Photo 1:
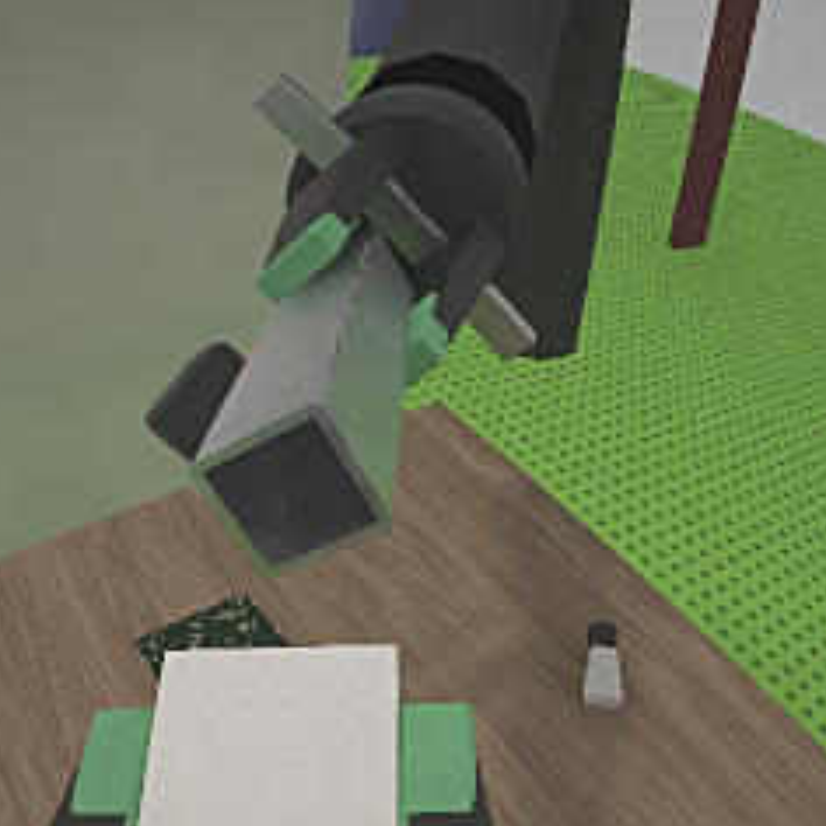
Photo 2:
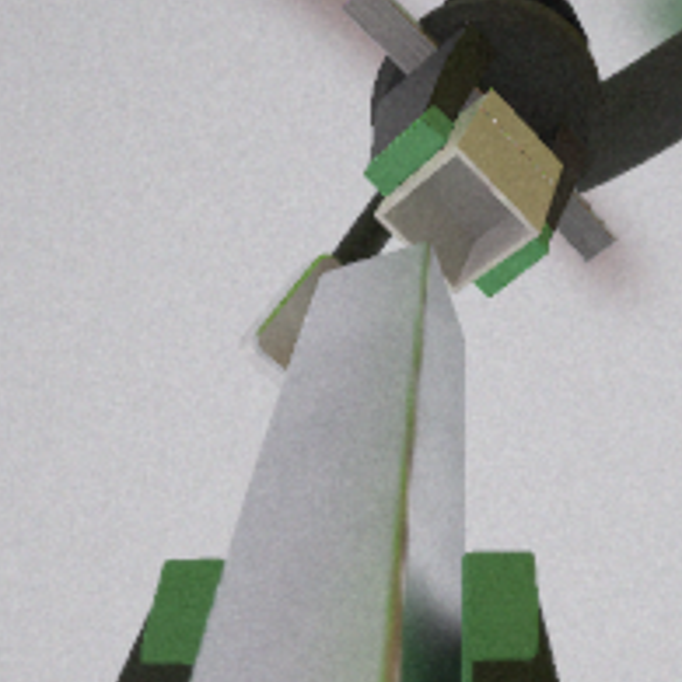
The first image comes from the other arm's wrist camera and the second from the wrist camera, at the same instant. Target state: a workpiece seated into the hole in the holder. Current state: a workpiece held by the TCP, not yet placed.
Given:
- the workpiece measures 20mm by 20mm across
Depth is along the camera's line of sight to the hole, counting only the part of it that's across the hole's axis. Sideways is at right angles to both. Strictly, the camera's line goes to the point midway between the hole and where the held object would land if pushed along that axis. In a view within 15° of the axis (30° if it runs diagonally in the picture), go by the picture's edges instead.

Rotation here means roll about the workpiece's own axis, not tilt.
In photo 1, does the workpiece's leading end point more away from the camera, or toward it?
Toward
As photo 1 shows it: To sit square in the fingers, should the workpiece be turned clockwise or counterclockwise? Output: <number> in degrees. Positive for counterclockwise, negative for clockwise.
15.2
